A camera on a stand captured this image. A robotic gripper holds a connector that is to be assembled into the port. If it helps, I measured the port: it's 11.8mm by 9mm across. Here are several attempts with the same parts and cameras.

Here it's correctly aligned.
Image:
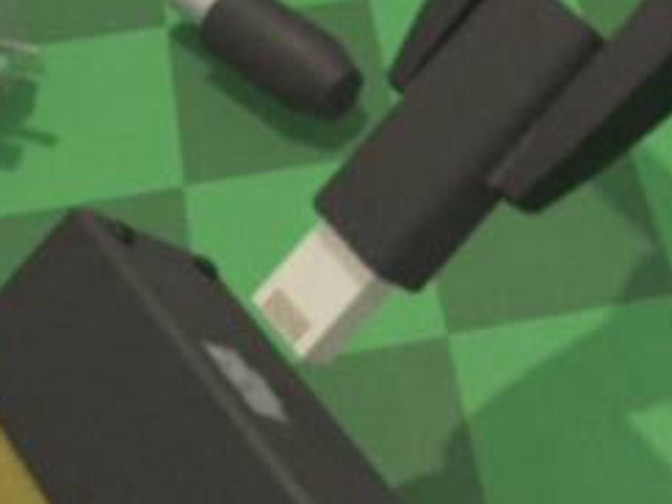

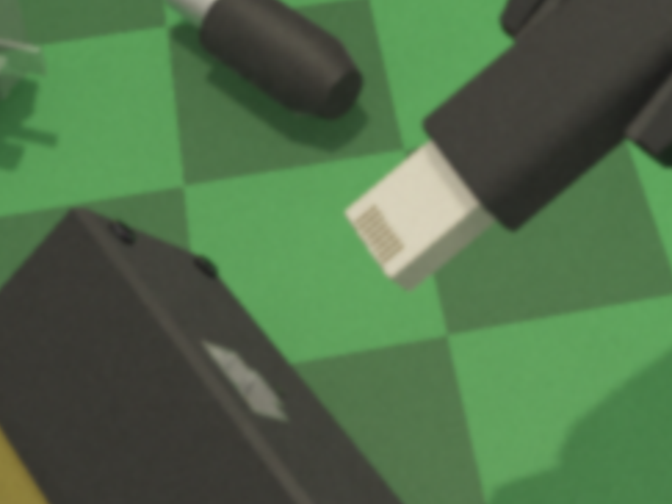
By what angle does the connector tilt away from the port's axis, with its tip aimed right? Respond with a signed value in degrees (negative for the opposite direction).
-8.6
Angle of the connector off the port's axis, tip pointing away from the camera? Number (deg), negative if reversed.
-1.3

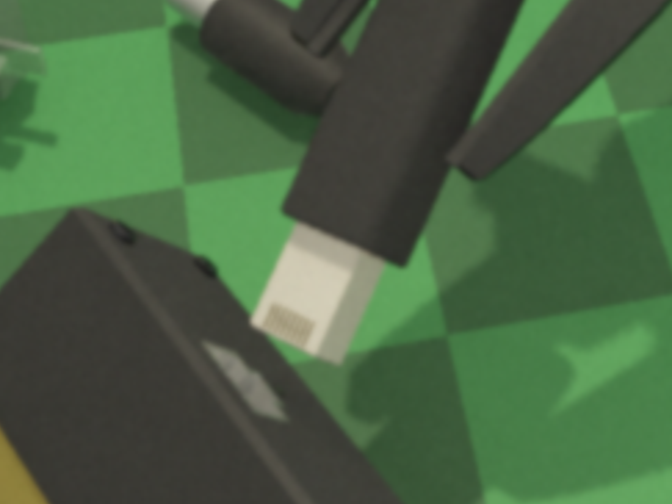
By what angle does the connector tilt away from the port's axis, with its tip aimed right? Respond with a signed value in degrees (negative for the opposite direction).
17.5
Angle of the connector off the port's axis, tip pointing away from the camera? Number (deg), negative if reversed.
-10.8

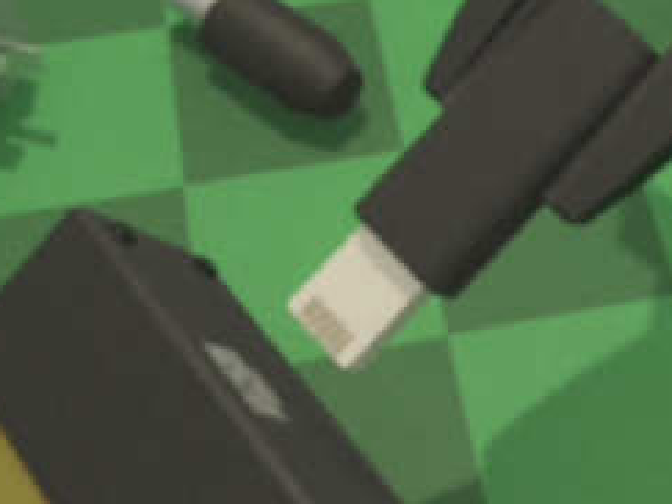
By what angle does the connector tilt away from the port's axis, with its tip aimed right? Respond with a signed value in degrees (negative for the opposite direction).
-2.0
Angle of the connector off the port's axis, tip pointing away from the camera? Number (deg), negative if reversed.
-2.9

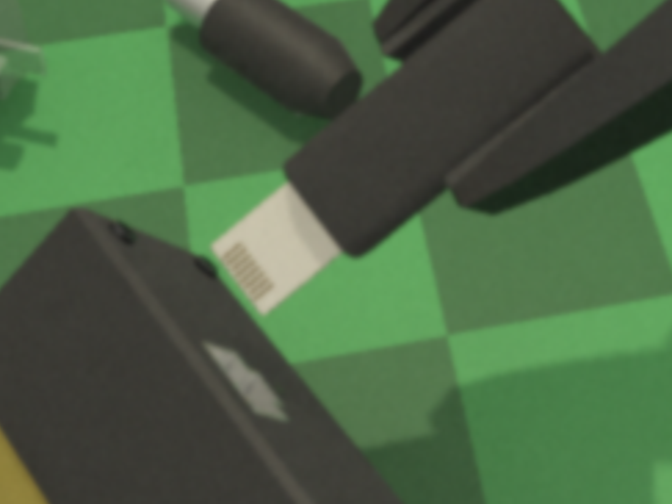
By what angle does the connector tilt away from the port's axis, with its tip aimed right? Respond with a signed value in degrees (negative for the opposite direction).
-8.8
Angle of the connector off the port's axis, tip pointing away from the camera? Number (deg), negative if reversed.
5.9
